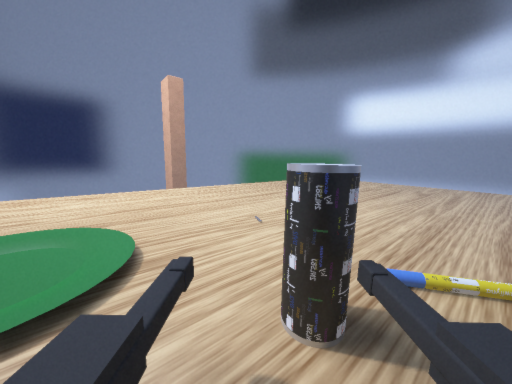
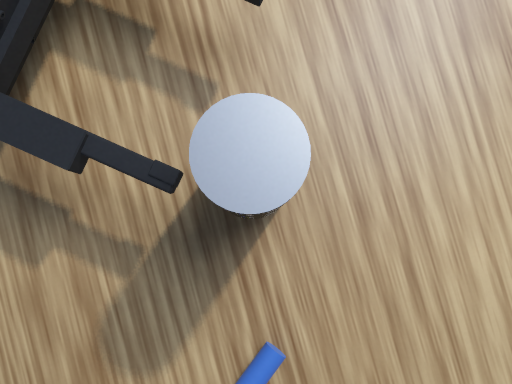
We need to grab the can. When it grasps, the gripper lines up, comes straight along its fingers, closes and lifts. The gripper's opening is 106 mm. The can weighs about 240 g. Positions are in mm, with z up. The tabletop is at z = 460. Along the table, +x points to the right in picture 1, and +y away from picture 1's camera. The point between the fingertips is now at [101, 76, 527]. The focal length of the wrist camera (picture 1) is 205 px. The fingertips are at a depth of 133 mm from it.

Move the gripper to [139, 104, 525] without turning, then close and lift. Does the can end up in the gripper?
Yes

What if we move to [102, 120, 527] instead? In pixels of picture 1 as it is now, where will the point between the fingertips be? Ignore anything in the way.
[272, 241]

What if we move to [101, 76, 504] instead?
[274, 301]
